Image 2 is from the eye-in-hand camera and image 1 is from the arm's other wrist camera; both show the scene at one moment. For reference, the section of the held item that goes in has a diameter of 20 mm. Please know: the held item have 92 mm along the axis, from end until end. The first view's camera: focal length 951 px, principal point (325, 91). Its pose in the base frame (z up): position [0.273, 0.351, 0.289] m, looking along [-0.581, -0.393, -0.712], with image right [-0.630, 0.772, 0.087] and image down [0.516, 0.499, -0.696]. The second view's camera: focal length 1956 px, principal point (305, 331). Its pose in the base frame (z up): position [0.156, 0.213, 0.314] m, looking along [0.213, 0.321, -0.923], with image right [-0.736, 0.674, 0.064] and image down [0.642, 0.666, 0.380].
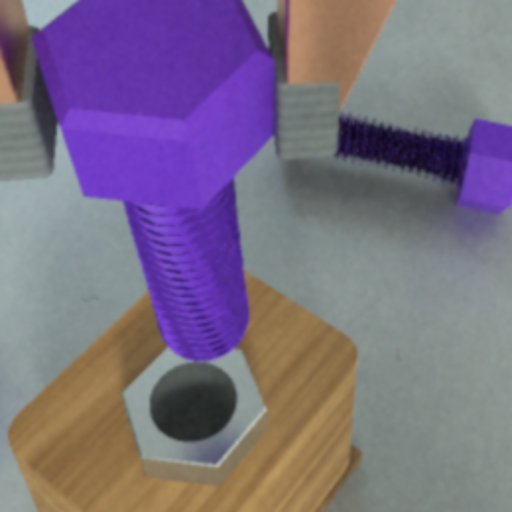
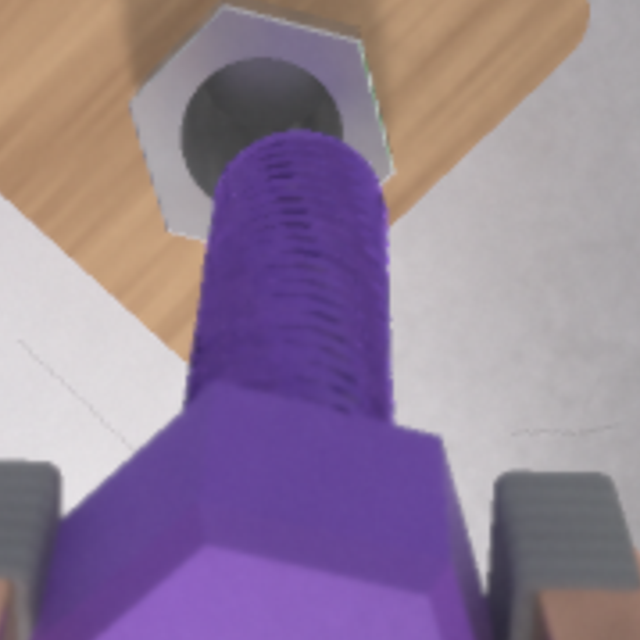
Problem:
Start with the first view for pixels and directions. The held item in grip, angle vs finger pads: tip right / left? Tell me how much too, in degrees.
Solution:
Right, 1°
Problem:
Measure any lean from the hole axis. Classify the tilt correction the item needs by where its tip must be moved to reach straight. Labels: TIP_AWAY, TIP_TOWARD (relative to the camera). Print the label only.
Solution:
TIP_TOWARD
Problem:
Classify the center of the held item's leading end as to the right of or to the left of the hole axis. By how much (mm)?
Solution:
Right, 4.9 mm
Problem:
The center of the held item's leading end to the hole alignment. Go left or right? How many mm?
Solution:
Left, 4.9 mm
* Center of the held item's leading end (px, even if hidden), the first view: (204, 320)
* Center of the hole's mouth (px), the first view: (193, 400)
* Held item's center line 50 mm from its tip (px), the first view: (180, 197)
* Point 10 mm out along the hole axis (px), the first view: (190, 378)
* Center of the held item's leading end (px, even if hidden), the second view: (300, 208)
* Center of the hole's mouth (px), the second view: (262, 138)
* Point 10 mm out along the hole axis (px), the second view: (260, 157)
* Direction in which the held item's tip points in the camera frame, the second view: [0.02, -0.46, 0.89]
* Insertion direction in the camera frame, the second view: [0.00, -0.32, 0.95]
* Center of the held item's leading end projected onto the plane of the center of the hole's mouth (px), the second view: (300, 139)
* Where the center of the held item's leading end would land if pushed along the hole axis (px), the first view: (213, 398)
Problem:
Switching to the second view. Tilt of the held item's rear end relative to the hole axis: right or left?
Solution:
Left
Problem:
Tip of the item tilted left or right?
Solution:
Right
